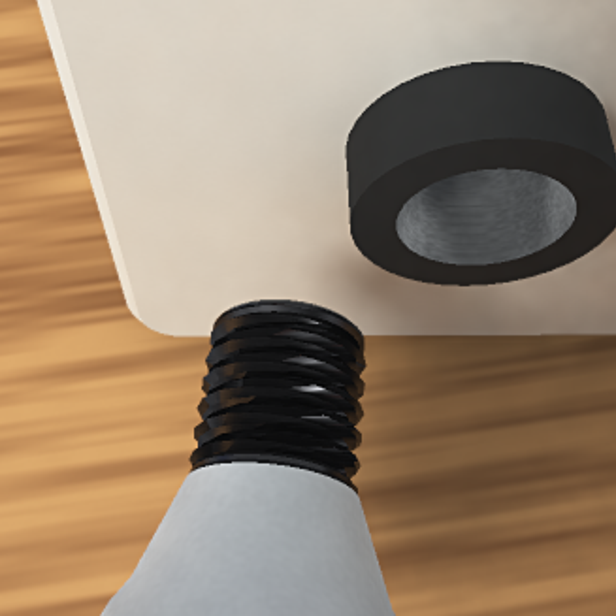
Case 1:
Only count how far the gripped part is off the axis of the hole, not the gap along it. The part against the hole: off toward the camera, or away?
away
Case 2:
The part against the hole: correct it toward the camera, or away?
toward the camera
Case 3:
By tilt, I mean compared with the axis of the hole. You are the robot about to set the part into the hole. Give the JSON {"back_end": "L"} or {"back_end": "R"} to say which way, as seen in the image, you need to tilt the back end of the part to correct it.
{"back_end": "R"}
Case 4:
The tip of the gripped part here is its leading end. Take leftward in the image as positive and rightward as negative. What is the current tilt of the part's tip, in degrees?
-6.0°
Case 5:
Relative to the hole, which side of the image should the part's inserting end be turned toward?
Left
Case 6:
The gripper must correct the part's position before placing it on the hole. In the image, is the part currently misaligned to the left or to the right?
To the left
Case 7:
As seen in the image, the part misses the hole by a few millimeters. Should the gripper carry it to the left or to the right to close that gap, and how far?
To the right, 21.5 mm
